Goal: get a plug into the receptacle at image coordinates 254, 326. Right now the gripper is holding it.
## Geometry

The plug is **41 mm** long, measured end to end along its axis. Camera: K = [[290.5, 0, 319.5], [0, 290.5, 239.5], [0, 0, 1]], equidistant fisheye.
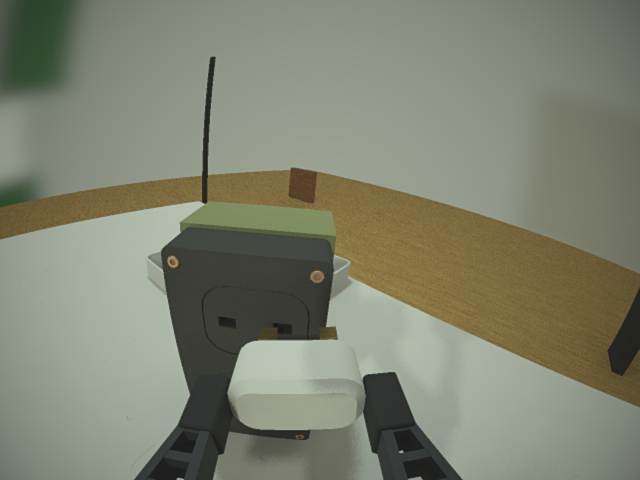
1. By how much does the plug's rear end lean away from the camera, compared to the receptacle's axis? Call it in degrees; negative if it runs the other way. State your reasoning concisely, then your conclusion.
If it were straight, the plug would be seen about 39° from end-on
It's seen about 33° from end-on
Its rear end leans 39 - 33 = 6° toward the camera, so its leading end points away from the camera
So: -6

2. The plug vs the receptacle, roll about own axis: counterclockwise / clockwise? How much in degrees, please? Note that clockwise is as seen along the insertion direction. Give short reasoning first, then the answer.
Across its leading end, its midline runs from [261, 331] to [335, 330]
Matched to the receptacle, that would run from [261, 328] to [335, 333]
So it's rolled about 6° counterclockwise
So: 6° counterclockwise

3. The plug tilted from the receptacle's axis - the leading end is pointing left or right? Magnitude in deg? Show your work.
Leading end at [298, 331]
30 mm back along its center line: [296, 385]
If it were straight, that would be at [293, 391]
The difference has a component of 1.4 px right
At about 3.38 px/mm, that's 1.4 / 3.38 = 0.4 mm
Its rear end leans asin(0.4 / 30) = 1° that way, so its leading end points left
So: 1° left

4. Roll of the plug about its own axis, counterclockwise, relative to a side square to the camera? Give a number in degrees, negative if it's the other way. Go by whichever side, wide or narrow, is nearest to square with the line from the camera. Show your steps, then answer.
Across its leading end, its midline runs from [261, 331] to [335, 330]
Square to the camera, that would run from [261, 329] to [335, 332]
So it's rolled about 4° counterclockwise
So: 4

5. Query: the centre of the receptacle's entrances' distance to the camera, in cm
11.5 cm

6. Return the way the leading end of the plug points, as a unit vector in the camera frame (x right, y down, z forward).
[-0.05, -0.27, 0.96]

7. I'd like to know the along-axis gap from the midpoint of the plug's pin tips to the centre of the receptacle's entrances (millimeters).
1.6

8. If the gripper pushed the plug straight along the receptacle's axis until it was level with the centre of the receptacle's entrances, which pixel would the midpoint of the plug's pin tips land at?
[298, 328]

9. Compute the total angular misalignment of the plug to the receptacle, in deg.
6
